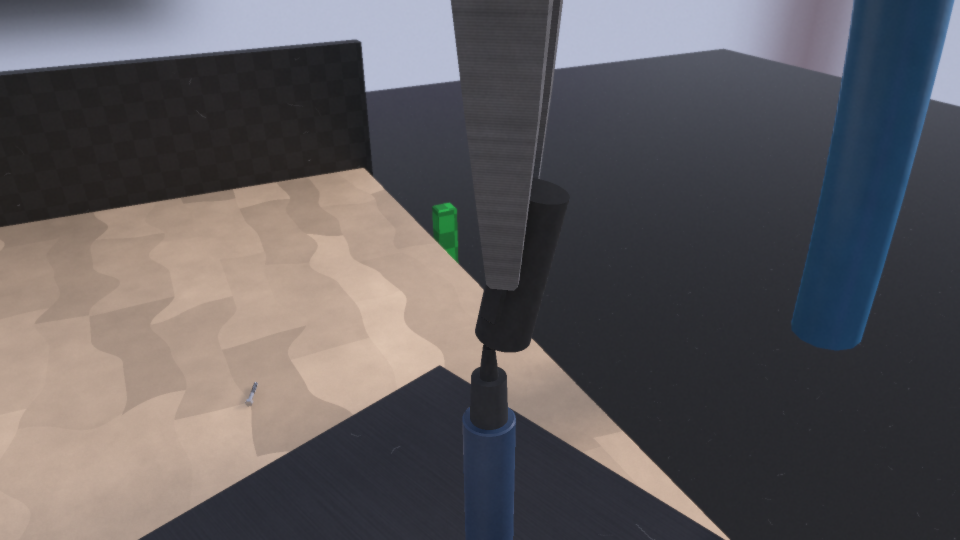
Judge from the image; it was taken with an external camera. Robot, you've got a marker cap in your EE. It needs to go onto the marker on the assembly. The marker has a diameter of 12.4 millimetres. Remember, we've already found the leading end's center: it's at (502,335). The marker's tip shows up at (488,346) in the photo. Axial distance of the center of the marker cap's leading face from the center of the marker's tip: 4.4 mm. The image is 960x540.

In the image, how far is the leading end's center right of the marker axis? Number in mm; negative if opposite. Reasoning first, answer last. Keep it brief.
Leading end at (502,335), marker at (488,346)
Gap along the axis ≈ 4.4 mm
Pushed straight on, it lands at (502,348)
Its miss has a component of 13.6 px right
Scale that way ≈ 3.29 px/mm
Offset = 13.6 / 3.29 = 4.1 mm
Answer: 4.1

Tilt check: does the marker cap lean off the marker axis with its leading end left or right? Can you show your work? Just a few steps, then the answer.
Leading end at (502,335)
30 mm back along its center line: (524,248)
If it were straight, that would be at (503,246)
The difference has a component of 20.7 px right
At about 3.59 px/mm, that's 20.7 / 3.59 = 5.8 mm
Its upper end leans asin(5.8 / 30) = 11° that way, so its leading end points left
Answer: Left

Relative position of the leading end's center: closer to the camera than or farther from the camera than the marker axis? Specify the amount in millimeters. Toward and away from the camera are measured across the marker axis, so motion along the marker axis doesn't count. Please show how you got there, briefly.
Leading end at (502,335), marker at (488,346)
Gap along the axis ≈ 4.4 mm
Pushed straight on, it lands at (502,348)
Its miss has a component of 1.6 px closer to the camera
Scale that way ≈ 1.88 px/mm
Offset = 1.6 / 1.88 = 0.9 mm
Answer: 0.9 mm closer

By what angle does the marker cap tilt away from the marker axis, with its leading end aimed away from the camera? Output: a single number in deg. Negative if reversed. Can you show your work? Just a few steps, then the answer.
Leading end at (502,335)
30 mm back along its center line: (524,248)
If it were straight, that would be at (503,246)
The difference has a component of 0.6 px closer to the camera
At about 1.6 px/mm, that's 0.6 / 1.6 = 0.4 mm
Its upper end leans asin(0.4 / 30) = 1° that way, so its leading end points farther from the camera
Answer: 1

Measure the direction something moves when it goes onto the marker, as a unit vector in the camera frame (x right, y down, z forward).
[0.01, 0.87, 0.49]

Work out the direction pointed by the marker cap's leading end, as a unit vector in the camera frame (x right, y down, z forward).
[-0.19, 0.85, 0.49]
